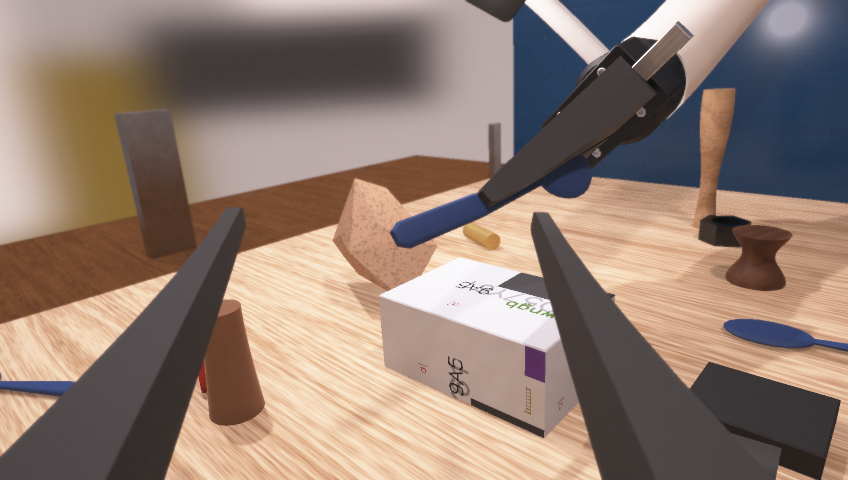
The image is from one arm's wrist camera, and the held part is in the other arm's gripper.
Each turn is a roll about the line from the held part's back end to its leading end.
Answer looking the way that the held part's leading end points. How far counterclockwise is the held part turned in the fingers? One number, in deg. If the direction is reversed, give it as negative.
7
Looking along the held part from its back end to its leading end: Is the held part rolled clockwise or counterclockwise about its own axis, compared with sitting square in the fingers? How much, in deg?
Counterclockwise, 7 deg
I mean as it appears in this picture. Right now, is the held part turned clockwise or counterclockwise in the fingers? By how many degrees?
Clockwise, 7 deg
